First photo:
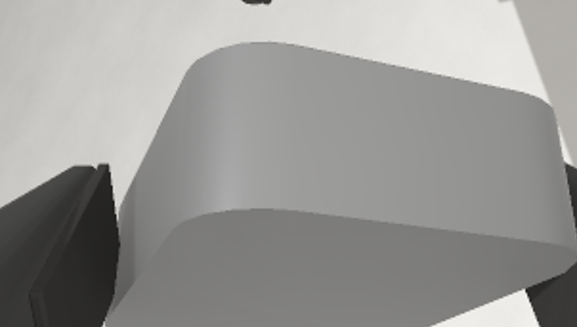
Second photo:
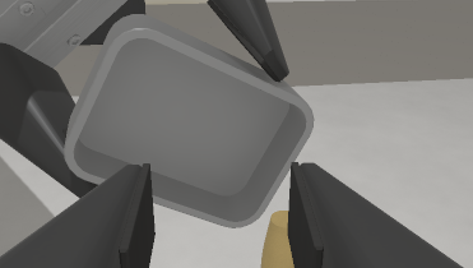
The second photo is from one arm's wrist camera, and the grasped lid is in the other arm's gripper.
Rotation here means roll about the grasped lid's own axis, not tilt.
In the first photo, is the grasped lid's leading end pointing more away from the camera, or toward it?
away
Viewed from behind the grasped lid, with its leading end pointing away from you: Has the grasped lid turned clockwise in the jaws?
yes
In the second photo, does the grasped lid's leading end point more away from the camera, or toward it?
toward
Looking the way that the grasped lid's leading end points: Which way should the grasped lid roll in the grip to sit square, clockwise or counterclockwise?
counterclockwise
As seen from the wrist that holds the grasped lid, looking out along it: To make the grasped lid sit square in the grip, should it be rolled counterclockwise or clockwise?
counterclockwise
